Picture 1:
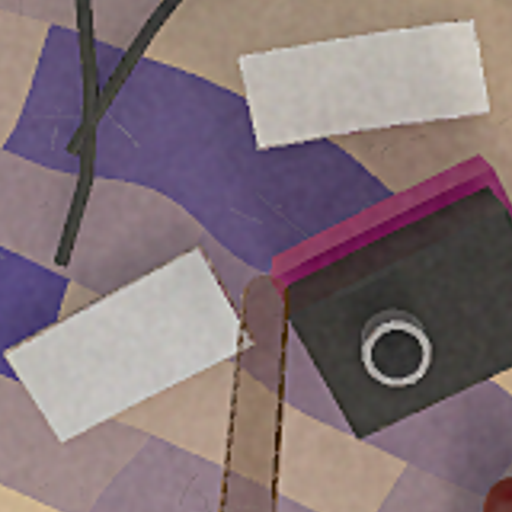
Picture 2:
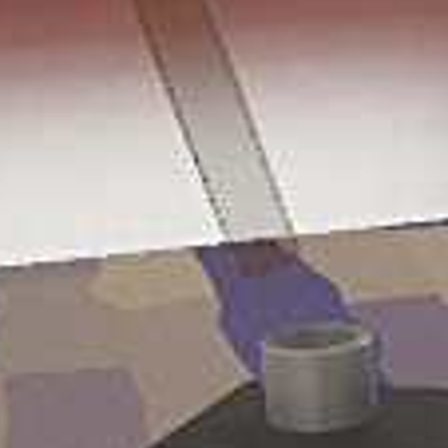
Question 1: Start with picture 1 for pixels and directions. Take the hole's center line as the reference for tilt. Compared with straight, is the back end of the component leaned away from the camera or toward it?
Away from the camera
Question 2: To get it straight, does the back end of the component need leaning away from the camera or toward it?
Toward the camera
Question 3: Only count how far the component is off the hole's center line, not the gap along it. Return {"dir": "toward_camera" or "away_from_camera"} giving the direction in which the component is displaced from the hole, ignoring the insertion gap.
{"dir": "toward_camera"}
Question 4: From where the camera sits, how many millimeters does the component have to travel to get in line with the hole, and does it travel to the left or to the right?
28 mm, to the right
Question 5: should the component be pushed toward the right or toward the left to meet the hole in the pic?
toward the right
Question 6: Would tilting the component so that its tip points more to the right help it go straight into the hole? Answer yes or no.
no
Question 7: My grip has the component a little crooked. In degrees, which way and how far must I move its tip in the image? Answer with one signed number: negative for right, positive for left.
3°
